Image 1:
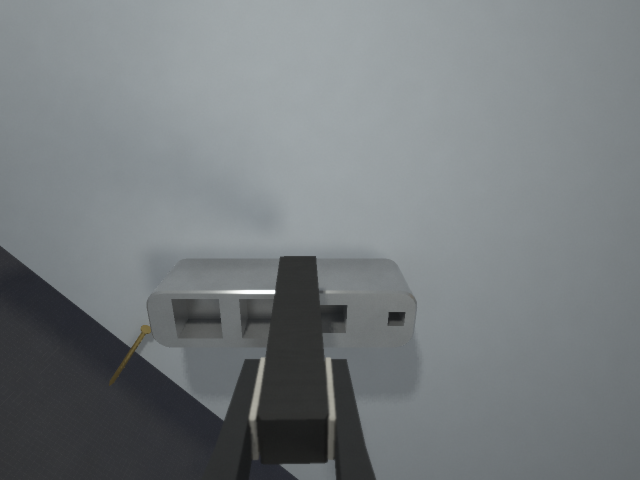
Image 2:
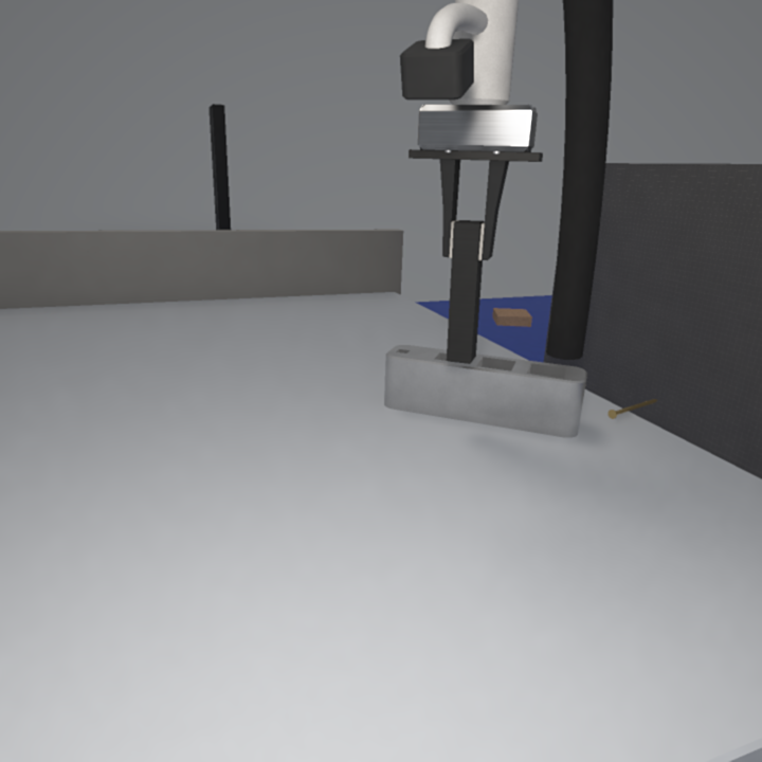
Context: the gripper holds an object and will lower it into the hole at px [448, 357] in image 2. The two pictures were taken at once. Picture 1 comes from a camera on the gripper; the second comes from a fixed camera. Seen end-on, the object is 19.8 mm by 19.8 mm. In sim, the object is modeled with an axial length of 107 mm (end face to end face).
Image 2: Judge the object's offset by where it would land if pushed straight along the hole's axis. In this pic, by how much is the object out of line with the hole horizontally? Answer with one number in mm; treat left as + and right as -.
-10.7 mm
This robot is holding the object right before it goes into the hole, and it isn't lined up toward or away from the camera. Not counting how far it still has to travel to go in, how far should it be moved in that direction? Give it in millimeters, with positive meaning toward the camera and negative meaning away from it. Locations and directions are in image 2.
-42.9 mm
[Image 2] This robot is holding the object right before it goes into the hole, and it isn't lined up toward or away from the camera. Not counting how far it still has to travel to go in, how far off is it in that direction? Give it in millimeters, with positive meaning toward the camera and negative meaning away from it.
+42.9 mm
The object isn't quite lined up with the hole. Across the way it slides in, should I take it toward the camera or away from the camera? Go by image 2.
away
